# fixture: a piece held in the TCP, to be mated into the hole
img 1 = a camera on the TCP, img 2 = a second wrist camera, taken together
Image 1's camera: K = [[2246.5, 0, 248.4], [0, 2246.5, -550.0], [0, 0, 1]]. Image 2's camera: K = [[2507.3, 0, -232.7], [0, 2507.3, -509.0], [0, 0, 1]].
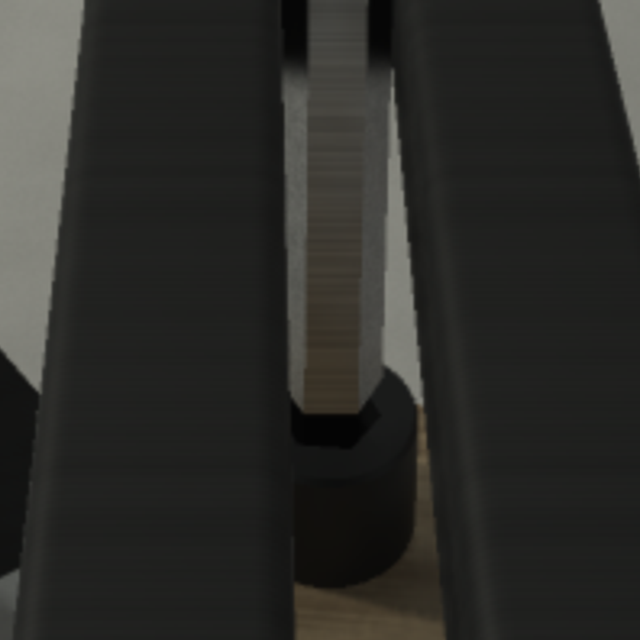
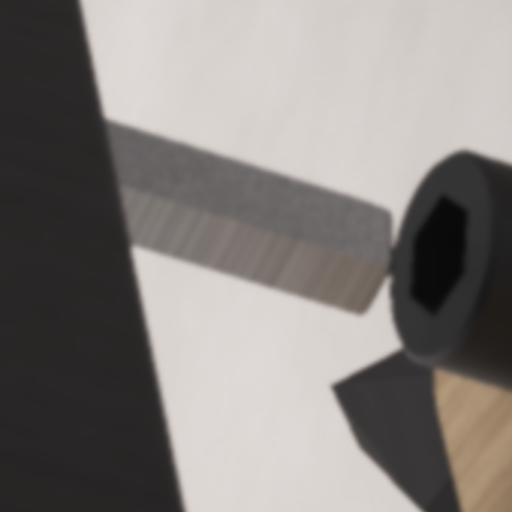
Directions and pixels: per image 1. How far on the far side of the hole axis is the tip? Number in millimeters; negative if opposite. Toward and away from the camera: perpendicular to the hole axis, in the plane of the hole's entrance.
-2.7

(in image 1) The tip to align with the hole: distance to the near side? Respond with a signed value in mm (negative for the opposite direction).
-2.7
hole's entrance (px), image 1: (328, 411)
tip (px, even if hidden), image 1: (329, 382)
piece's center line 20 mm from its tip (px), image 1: (333, 154)
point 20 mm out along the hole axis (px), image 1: (331, 190)
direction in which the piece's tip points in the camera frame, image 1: [0.00, 0.93, 0.37]
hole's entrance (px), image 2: (438, 254)
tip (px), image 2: (370, 259)
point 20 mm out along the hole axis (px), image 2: (140, 160)
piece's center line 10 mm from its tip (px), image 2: (218, 212)
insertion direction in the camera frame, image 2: [0.94, 0.32, 0.13]
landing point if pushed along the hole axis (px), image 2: (449, 283)
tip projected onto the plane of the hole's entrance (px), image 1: (328, 439)
